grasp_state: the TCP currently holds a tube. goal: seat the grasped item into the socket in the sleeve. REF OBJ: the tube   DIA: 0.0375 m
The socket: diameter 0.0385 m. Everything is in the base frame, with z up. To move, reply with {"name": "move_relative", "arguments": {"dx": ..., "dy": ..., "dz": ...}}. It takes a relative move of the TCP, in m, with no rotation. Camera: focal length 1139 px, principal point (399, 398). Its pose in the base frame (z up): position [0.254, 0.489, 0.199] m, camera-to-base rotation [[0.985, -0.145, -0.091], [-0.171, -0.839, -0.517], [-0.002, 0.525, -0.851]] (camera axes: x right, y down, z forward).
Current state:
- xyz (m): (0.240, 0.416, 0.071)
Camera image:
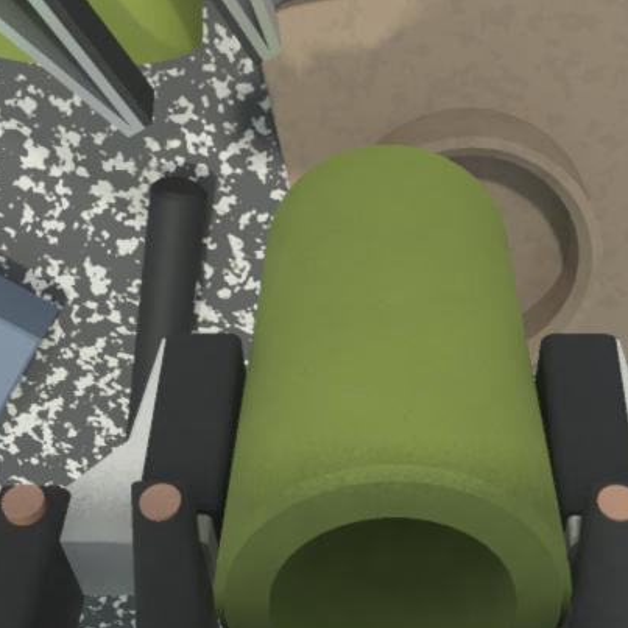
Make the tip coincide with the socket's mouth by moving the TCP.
{"name": "move_relative", "arguments": {"dx": 0.012, "dy": -0.011, "dz": -0.016}}
